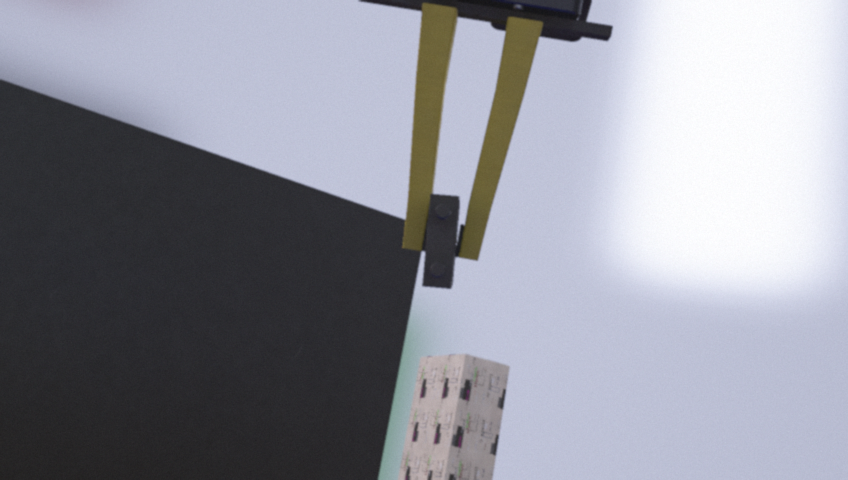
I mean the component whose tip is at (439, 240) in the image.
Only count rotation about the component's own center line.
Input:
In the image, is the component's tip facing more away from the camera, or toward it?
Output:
toward
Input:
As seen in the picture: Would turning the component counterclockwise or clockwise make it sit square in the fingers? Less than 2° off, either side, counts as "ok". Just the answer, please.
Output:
clockwise
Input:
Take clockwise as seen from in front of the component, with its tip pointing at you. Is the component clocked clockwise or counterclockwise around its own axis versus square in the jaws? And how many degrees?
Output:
counterclockwise, 5°
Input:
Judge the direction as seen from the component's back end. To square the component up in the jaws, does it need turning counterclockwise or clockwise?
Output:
counterclockwise
